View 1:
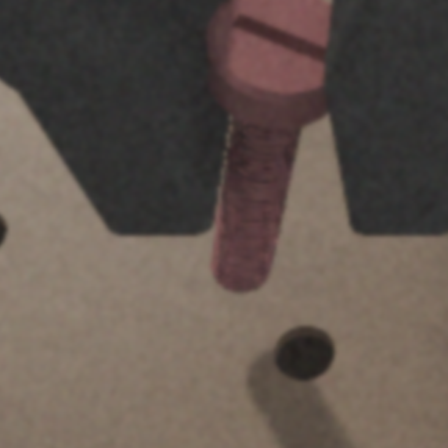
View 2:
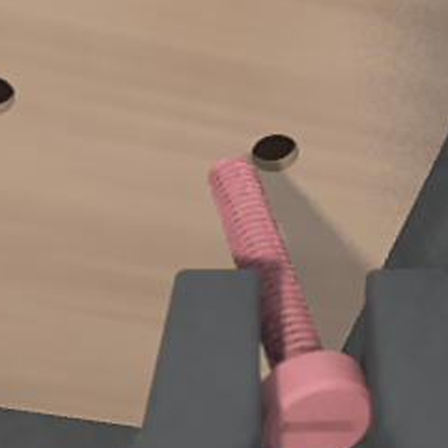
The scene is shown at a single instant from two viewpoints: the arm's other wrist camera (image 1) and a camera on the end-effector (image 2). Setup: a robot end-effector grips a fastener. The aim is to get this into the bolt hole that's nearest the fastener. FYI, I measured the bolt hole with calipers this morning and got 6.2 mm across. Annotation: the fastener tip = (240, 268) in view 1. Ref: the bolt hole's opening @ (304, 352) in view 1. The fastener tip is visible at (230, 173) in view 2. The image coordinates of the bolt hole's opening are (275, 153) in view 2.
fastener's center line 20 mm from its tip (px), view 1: (260, 158)
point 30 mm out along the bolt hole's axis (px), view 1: (294, 192)
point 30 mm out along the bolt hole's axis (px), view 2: (306, 335)
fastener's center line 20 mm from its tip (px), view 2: (274, 295)
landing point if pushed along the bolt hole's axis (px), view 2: (225, 128)
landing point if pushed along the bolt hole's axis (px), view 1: (246, 309)

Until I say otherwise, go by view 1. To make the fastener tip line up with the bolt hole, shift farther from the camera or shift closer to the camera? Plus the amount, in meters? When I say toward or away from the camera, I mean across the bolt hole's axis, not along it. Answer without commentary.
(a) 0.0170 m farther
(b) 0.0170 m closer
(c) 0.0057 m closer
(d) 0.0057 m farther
c

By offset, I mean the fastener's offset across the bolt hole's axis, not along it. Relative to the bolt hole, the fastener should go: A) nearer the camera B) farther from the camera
A

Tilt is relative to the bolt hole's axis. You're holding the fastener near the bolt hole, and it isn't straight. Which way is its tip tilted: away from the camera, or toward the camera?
away

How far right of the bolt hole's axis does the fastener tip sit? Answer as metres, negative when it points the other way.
-0.0054

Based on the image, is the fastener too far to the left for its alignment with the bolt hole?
Yes

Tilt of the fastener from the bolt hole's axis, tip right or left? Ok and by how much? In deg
8° left

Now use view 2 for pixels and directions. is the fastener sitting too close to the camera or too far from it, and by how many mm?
too close to the camera, 5.3 mm
